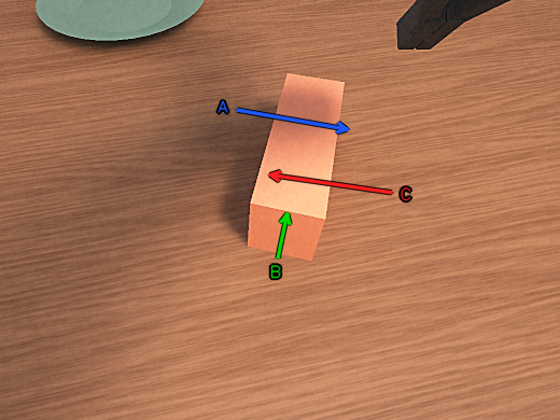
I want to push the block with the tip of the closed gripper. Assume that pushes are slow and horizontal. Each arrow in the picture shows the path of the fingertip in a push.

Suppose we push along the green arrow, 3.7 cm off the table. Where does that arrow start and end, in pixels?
From [278, 257] to [287, 214]

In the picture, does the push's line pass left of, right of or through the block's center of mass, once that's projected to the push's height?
Through it

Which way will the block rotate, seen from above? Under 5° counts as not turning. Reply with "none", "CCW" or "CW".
none
